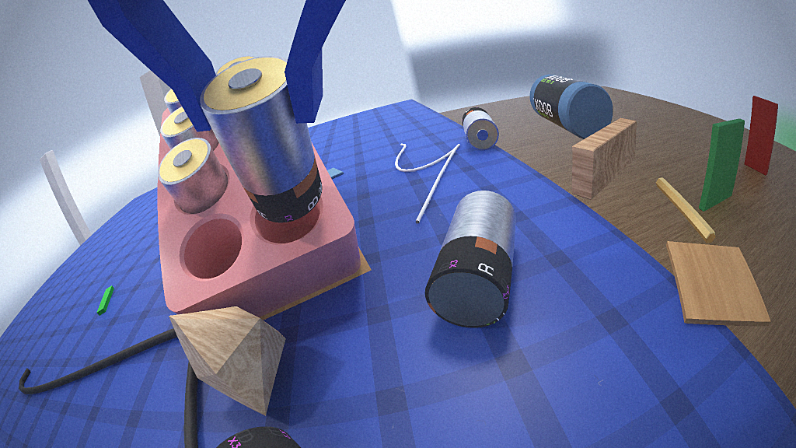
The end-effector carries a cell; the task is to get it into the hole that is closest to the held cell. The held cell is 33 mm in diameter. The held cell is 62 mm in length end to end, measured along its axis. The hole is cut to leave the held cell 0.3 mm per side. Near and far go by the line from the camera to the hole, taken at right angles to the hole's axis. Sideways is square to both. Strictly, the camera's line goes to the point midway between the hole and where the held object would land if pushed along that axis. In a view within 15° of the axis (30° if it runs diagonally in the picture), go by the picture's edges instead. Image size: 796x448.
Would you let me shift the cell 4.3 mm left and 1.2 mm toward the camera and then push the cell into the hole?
Yes. It's already straight, so go ahead.

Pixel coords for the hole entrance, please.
(285,211)

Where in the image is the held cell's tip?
(287,192)

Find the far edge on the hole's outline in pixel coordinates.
(276,187)

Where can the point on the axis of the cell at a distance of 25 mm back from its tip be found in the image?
(272,155)

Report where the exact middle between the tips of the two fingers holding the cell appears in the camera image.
(257,112)

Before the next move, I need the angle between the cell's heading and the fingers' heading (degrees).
3

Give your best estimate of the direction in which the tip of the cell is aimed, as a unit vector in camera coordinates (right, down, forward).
[-0.03, 0.51, 0.86]

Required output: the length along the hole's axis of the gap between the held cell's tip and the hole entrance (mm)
10.4

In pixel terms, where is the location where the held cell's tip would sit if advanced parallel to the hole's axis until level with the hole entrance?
(292,205)
